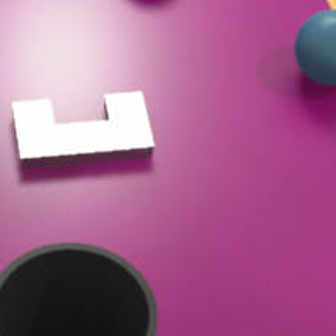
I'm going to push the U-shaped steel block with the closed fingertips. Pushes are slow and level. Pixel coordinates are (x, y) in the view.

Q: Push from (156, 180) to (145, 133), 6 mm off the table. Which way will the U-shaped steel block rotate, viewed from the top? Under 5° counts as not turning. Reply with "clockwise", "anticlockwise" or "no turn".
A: anticlockwise
